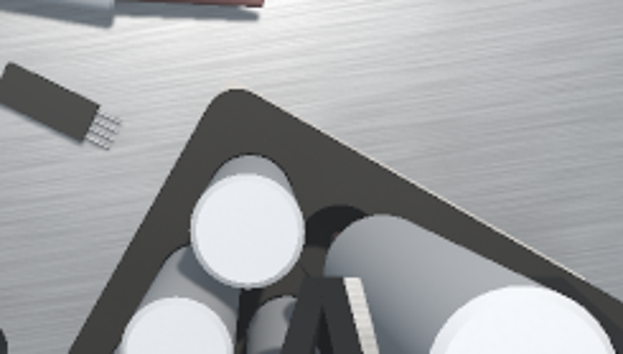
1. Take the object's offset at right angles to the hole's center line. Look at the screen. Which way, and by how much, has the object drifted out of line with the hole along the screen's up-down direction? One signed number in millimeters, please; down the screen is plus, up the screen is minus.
-5.2 mm

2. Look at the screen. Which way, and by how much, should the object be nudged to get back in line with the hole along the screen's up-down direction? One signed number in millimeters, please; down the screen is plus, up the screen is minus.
+5.2 mm

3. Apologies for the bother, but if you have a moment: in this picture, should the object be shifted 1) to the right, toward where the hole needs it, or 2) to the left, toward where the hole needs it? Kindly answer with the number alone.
1

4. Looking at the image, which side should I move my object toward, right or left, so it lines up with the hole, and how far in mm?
Right, 2.4 mm

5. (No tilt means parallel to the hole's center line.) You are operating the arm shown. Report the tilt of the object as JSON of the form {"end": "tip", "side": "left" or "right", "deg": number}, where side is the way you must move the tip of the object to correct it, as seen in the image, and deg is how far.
{"end": "tip", "side": "right", "deg": 5}

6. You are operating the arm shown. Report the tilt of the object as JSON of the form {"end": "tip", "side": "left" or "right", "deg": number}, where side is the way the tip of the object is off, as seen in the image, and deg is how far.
{"end": "tip", "side": "left", "deg": 5}
